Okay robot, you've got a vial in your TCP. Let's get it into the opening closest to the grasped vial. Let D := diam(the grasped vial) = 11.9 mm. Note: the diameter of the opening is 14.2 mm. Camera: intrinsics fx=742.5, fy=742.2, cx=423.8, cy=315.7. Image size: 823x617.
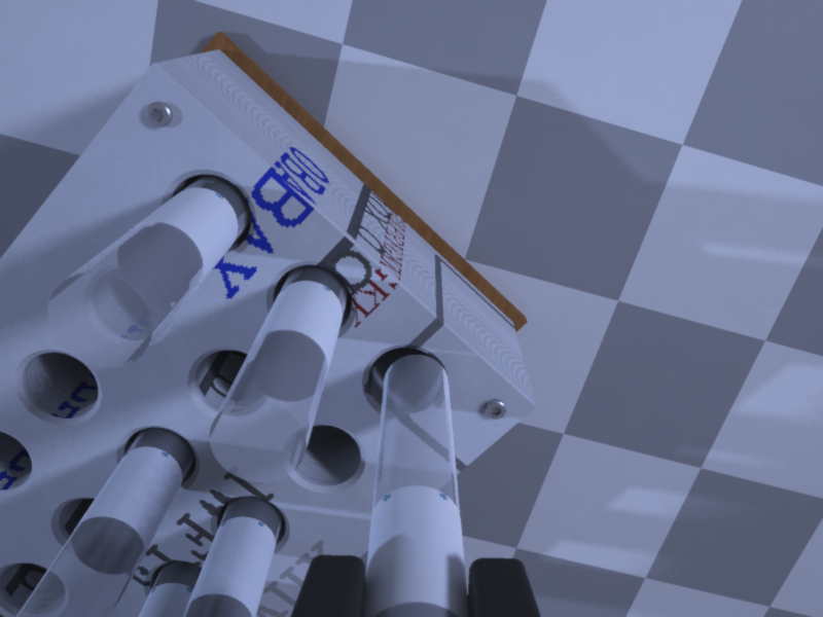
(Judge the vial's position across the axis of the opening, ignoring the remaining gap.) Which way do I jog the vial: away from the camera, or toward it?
away

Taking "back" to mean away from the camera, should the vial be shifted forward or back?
back

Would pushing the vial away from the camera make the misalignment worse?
No

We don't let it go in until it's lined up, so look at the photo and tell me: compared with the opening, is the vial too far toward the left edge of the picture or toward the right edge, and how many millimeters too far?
Toward the right edge, 2 mm

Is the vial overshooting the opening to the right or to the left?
right
